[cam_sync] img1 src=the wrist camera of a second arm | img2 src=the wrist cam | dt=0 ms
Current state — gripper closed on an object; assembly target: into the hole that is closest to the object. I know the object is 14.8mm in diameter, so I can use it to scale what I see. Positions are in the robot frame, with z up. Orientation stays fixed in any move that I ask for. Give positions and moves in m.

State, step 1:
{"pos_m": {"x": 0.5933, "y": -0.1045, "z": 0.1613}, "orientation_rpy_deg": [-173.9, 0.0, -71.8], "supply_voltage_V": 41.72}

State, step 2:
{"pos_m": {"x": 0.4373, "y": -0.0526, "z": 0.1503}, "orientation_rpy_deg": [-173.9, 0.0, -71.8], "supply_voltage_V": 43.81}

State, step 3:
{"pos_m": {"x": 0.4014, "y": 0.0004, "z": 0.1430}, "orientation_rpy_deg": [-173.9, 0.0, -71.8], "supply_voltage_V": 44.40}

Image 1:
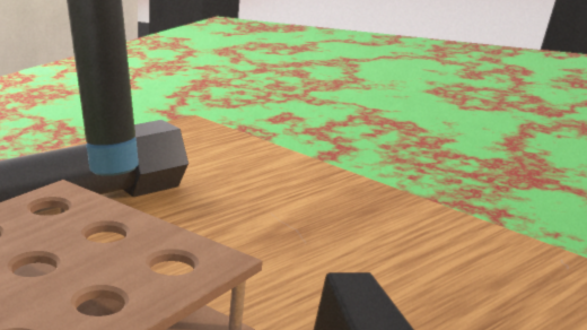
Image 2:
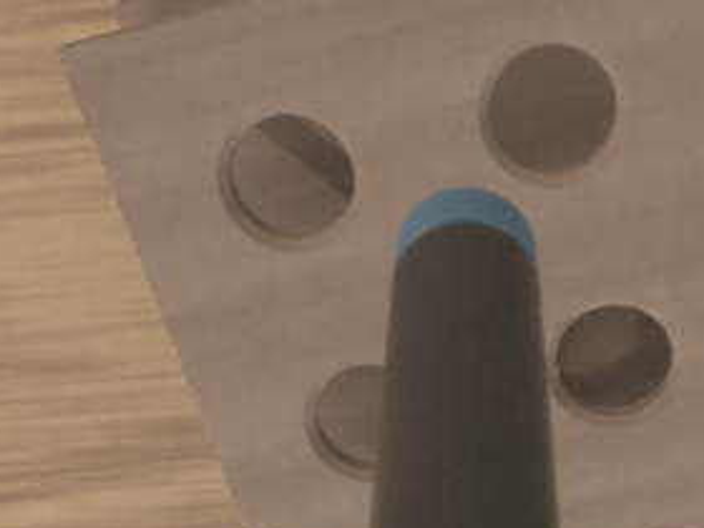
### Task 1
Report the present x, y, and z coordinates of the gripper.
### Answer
{"x": 0.4014, "y": 0.0004, "z": 0.1430}

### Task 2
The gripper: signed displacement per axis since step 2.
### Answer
{"x": -0.0359, "y": 0.0530, "z": -0.0073}

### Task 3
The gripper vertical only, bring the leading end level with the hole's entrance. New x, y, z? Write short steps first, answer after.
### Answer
Now at {"x": 0.4014, "y": 0.0004, "z": 0.1430}
Move by {"x": 0.0000, "y": 0.0000, "z": -0.0413}
x: 0.4014 + 0.0000 = 0.4014
y: 0.0004 + 0.0000 = 0.0004
z: 0.1430 - 0.0413 = 0.1017
=> {"x": 0.4014, "y": 0.0004, "z": 0.1017}

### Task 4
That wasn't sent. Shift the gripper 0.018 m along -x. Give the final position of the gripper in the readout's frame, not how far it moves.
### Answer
{"x": 0.3834, "y": 0.0004, "z": 0.1430}
